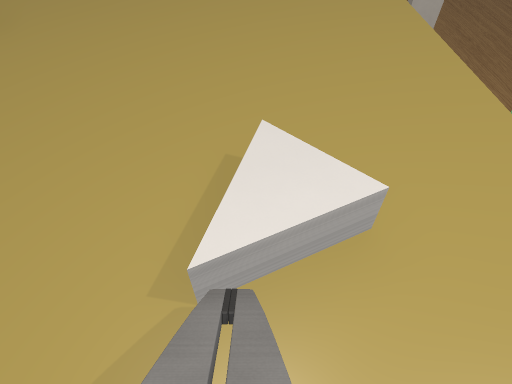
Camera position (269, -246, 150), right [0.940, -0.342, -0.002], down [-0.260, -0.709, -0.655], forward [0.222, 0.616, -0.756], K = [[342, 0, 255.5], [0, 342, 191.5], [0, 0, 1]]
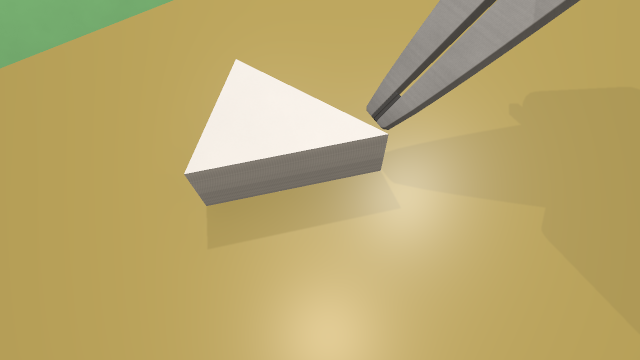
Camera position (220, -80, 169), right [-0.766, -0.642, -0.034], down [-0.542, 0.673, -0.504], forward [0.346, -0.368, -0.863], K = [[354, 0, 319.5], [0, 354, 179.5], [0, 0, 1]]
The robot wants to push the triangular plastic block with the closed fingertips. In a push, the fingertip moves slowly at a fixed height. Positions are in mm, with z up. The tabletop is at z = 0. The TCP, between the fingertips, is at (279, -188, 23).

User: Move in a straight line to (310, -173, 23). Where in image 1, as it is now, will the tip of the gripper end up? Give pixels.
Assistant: (289, 239)

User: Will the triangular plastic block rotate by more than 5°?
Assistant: No
